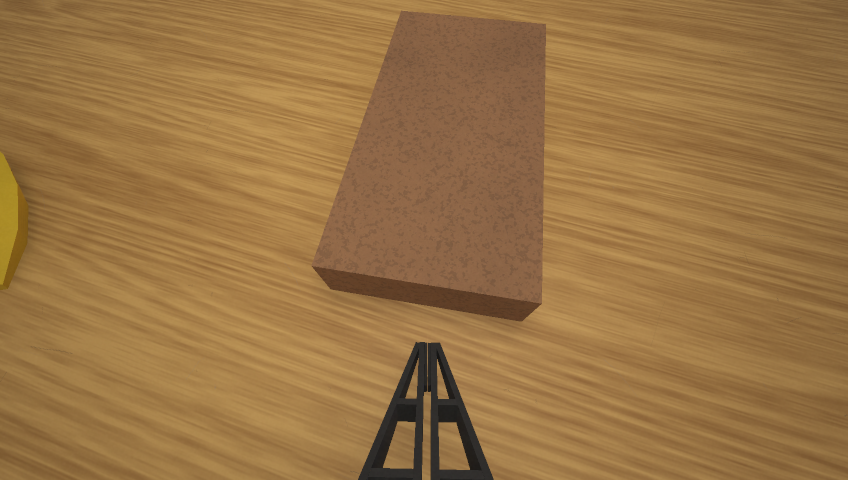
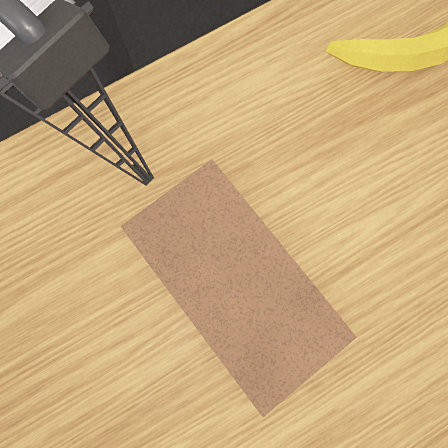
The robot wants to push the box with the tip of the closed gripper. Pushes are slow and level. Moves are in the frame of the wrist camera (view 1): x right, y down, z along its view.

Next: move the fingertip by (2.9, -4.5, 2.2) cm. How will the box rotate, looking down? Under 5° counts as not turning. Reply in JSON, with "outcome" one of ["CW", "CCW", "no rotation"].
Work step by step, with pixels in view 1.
The push goes from (427, 345) to (486, 238).
In view 1, it goes mostly up.
The center of mass is at (451, 140).
The push's line passes right of the center of mass.
Pushing up, right of the center of mass, turns it counterclockwise.
Answer: {"outcome": "CCW"}
